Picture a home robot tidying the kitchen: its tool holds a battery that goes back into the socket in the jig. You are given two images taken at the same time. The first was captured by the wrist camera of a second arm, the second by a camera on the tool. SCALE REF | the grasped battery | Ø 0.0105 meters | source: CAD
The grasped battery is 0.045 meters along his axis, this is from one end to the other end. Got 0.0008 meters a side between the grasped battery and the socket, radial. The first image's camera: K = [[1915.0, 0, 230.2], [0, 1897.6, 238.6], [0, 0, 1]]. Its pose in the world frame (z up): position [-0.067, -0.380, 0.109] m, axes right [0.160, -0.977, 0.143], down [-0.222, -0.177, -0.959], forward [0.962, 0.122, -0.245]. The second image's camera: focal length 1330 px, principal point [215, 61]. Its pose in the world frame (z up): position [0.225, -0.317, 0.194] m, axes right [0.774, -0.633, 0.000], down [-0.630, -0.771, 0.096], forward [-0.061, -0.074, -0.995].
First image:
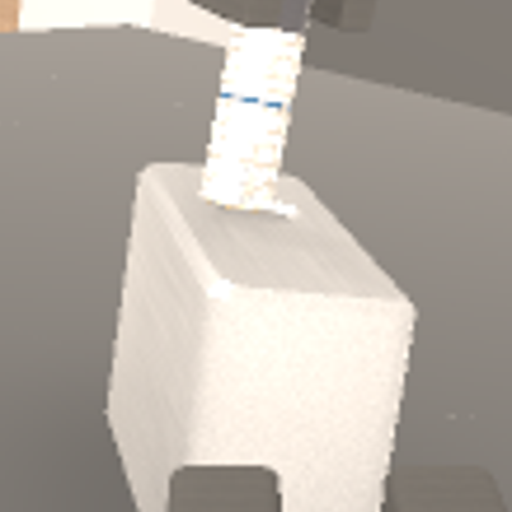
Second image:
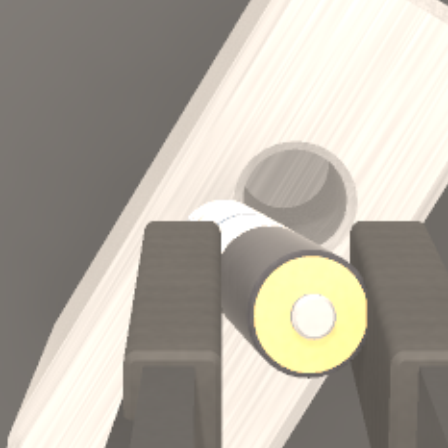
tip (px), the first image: [234, 206]
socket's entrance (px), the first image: [254, 208]
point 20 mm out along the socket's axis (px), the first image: [273, 79]
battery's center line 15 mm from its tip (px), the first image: [254, 106]
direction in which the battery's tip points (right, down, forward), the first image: [-0.19, 0.98, 0.06]
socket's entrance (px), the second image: [295, 202]
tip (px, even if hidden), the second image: [223, 245]
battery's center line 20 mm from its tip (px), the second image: [256, 271]
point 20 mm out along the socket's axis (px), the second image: [307, 242]
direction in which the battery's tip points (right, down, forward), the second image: [-0.16, 0.01, 0.99]
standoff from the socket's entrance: 2.0 mm
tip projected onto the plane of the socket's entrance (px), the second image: [223, 241]
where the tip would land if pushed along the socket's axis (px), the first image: [232, 219]
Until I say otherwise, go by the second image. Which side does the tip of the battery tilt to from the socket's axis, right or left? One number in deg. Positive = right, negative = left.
-9
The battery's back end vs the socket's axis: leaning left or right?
right
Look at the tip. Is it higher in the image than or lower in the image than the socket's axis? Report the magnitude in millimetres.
4.5 mm lower
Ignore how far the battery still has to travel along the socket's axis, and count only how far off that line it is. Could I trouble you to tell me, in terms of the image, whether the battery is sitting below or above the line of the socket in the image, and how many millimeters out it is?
Below, 4.5 mm
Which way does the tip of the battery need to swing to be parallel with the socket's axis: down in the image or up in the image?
up
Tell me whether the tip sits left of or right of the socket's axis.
left
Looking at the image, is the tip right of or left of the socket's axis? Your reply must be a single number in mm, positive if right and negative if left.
-8.3
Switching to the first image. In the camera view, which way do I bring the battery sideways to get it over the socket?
To the right
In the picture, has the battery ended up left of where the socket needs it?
Yes
